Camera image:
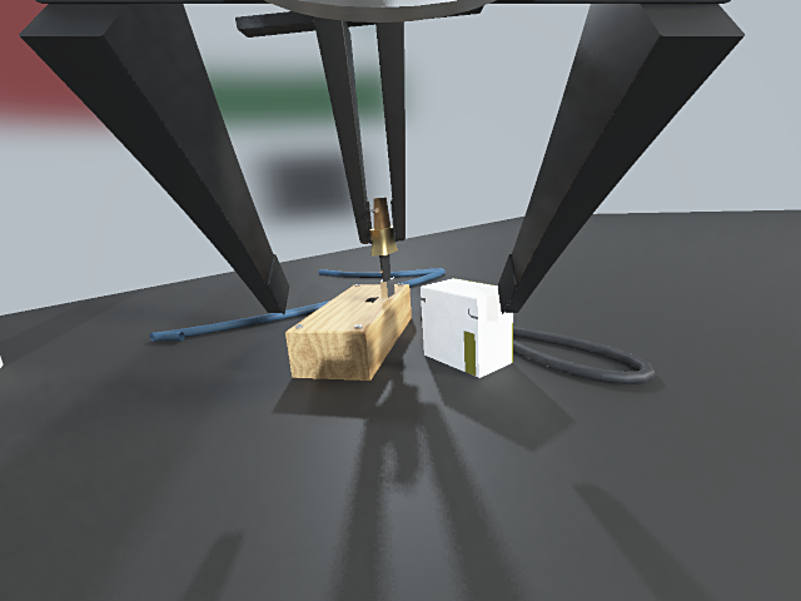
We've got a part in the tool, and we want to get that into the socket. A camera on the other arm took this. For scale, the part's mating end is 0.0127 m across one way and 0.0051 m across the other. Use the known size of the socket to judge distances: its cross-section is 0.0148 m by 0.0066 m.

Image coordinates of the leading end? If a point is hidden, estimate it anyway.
(387, 296)
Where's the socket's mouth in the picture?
(371, 299)
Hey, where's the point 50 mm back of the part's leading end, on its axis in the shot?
(381, 217)
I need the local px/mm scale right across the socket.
1.5
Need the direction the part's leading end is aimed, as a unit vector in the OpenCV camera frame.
[0.07, 0.96, 0.25]
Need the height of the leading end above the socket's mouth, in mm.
2.7 mm
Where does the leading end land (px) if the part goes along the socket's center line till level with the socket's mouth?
(388, 300)
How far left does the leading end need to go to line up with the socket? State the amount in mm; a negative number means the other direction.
+10.8
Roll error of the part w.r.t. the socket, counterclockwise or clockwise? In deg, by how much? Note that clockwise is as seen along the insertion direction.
Hard to tell from this view: somewhere between 29° clockwise and 1° counterclockwise. I'd look again from closer, or from another side.
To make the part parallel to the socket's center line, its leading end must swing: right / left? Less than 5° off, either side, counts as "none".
none
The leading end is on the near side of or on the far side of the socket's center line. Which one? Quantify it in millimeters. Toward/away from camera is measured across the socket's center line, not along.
Can't tell exactly from this view: somewhere between 16.0 mm to the near side and 1.0 mm to the near side. A closer look or another angle would help.
